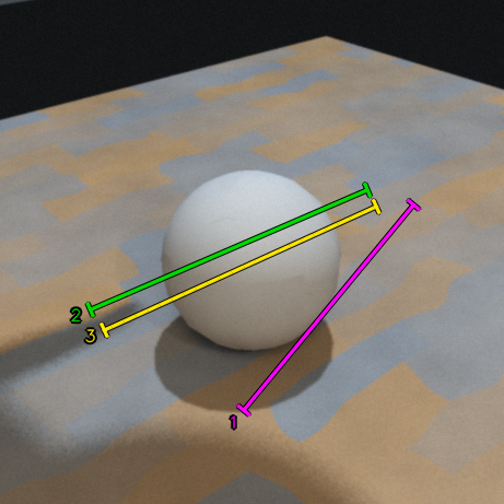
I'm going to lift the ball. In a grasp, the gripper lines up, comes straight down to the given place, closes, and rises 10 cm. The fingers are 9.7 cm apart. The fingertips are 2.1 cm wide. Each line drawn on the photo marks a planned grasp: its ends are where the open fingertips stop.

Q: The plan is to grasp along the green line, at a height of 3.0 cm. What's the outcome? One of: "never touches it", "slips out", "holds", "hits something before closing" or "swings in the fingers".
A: holds
